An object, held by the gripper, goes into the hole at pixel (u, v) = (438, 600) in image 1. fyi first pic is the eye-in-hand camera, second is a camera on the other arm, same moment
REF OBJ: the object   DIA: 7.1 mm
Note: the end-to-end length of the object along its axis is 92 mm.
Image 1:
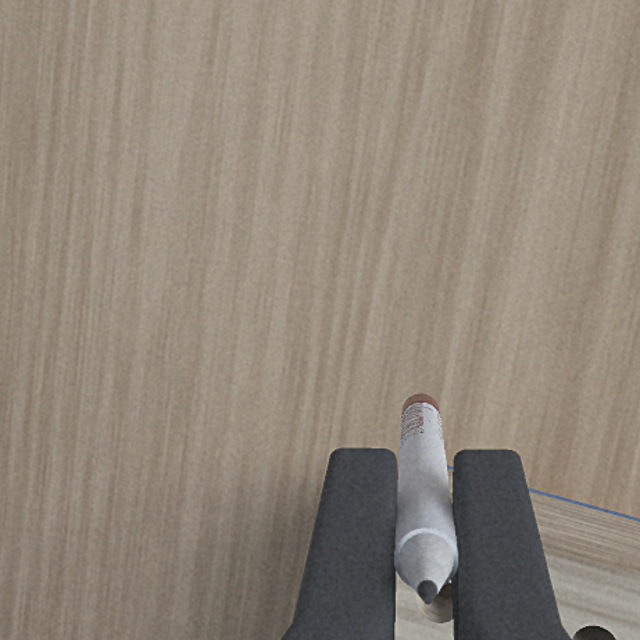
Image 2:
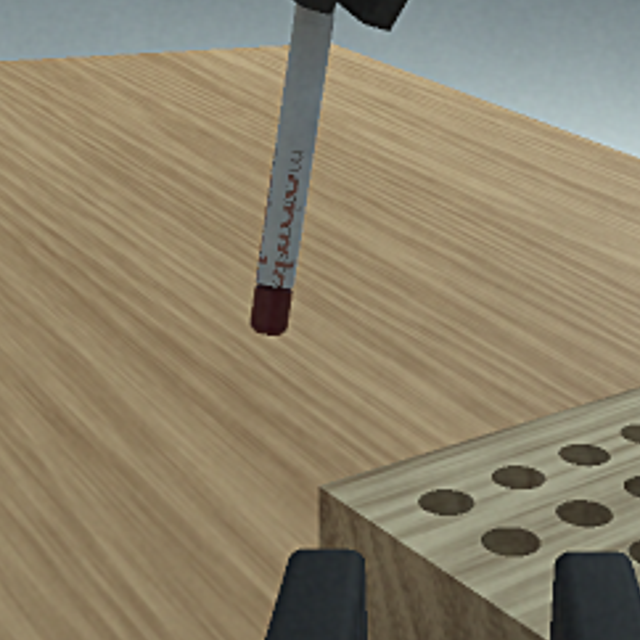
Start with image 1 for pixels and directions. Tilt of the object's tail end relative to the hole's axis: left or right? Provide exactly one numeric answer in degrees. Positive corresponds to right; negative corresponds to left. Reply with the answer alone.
+13
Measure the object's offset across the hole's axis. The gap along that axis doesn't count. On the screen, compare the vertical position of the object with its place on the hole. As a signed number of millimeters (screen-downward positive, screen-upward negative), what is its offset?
-43.8 mm
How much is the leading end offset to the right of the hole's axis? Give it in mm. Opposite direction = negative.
+0.5
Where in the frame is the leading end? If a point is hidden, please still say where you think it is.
(420, 411)
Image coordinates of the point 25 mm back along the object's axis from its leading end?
(421, 442)
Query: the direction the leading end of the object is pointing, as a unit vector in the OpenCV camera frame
[0.01, -0.08, 1.00]
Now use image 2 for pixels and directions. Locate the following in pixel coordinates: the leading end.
(267, 332)
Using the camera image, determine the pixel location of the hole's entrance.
(446, 502)
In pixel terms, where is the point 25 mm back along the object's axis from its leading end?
(287, 198)
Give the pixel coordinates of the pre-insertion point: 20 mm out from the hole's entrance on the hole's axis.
(450, 392)
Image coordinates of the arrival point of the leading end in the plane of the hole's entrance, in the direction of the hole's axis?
(269, 429)
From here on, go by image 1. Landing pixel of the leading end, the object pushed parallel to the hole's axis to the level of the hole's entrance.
(441, 392)
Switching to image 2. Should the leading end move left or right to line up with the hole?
Right
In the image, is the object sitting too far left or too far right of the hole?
Left
